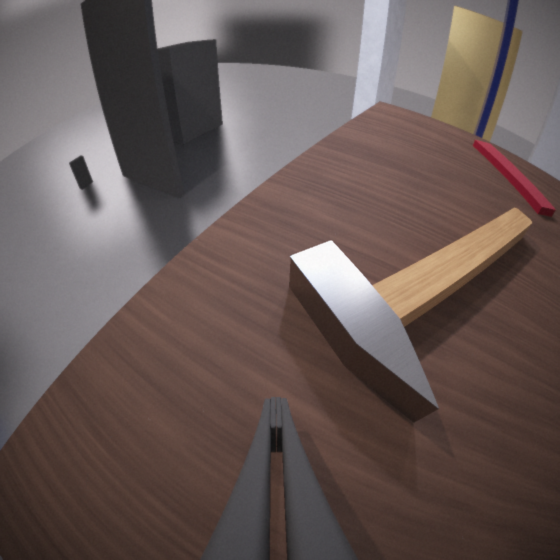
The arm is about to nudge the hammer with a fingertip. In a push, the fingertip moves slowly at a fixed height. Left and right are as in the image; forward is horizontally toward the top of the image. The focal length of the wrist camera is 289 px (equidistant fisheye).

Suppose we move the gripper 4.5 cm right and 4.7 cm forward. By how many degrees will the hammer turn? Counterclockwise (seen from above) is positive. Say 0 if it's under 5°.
0

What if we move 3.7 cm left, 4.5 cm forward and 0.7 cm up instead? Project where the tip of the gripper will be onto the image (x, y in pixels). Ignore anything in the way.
(206, 318)

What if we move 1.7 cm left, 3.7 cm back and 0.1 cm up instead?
(236, 485)
